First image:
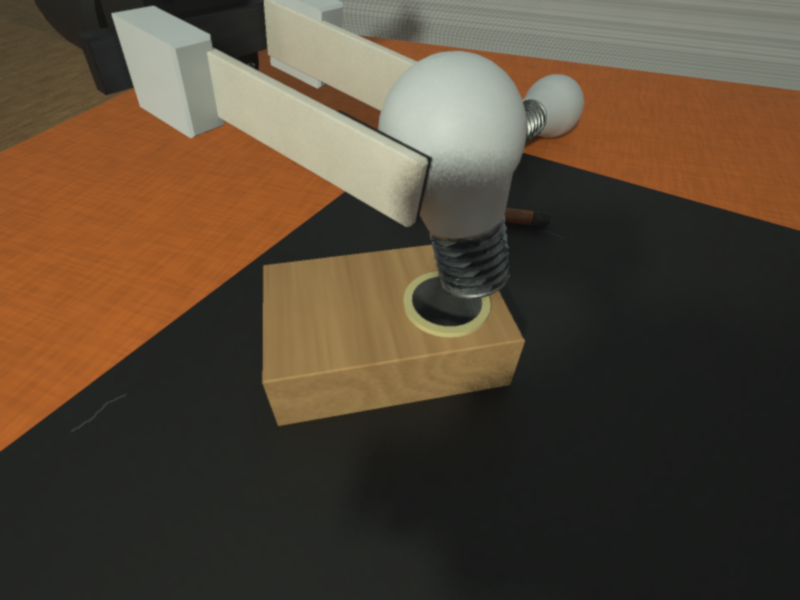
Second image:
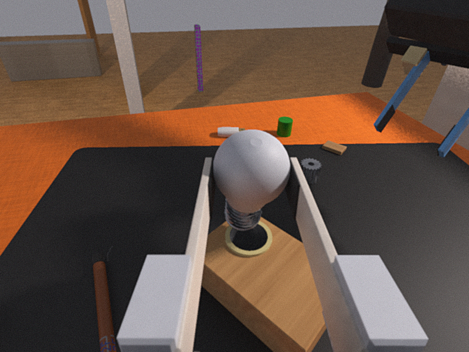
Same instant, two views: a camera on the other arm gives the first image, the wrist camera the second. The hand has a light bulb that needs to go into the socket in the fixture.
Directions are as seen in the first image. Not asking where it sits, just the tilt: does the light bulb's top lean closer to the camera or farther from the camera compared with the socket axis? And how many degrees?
4 degrees farther
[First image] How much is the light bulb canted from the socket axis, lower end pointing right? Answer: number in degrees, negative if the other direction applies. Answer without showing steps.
16
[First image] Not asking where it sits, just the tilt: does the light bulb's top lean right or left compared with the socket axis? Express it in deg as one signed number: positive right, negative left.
-16
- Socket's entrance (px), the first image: (446, 300)
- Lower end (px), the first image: (475, 278)
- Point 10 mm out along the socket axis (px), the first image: (449, 281)
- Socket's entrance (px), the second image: (248, 235)
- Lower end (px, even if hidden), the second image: (242, 215)
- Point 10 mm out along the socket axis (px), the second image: (249, 225)
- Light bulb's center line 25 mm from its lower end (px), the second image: (245, 196)
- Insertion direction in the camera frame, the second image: [-0.02, 0.80, 0.60]
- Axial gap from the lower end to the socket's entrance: 12.2 mm
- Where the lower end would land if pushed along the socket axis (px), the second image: (241, 227)
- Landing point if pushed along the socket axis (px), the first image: (471, 301)
